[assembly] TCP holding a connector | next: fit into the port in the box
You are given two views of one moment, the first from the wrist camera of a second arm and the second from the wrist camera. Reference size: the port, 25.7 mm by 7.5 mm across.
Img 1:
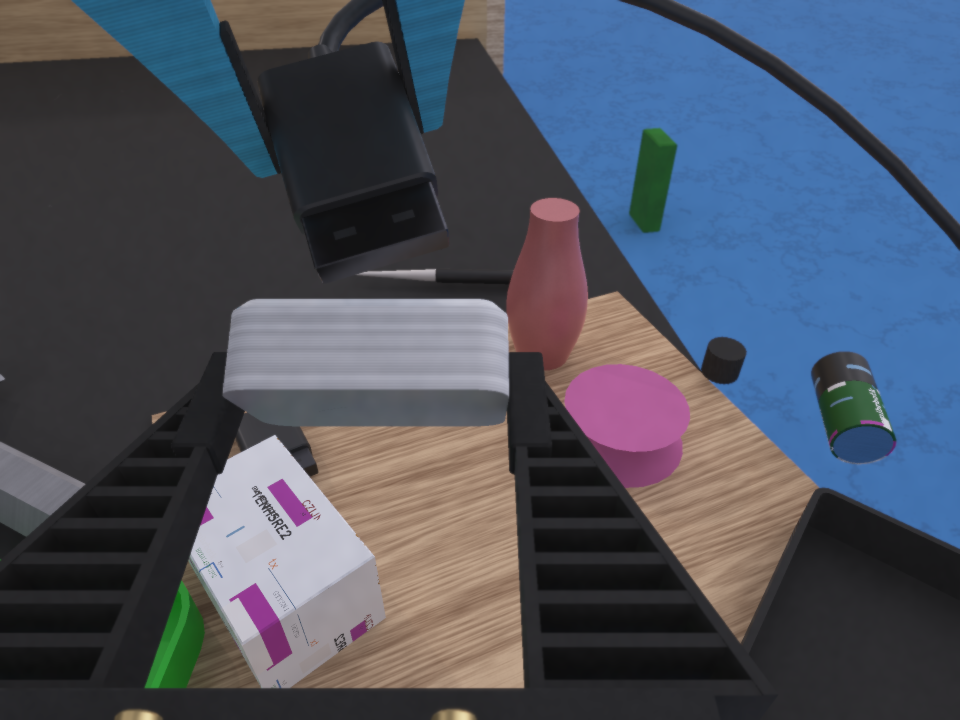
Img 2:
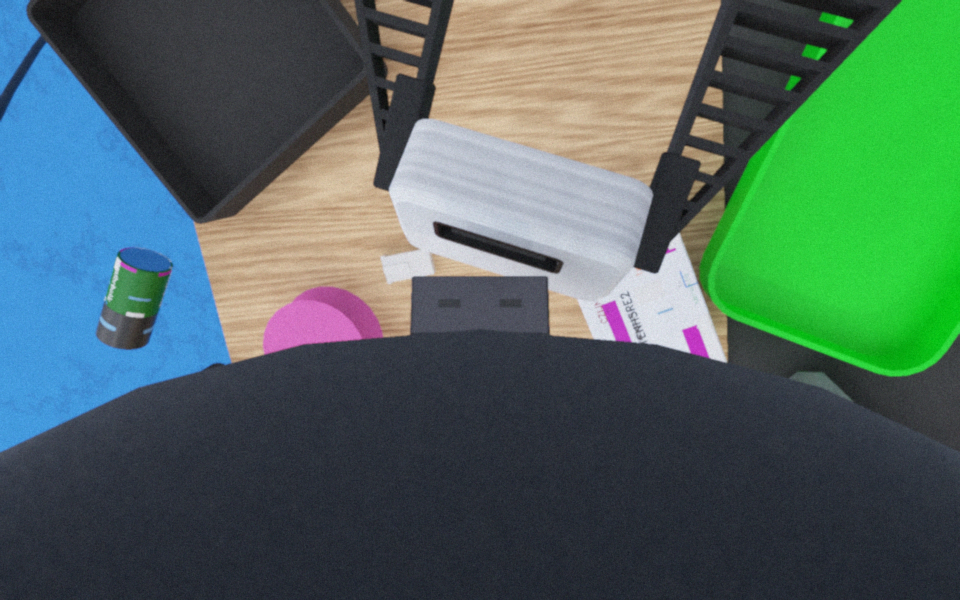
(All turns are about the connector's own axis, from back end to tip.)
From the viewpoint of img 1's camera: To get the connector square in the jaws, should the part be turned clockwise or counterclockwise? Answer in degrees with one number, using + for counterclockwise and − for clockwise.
0
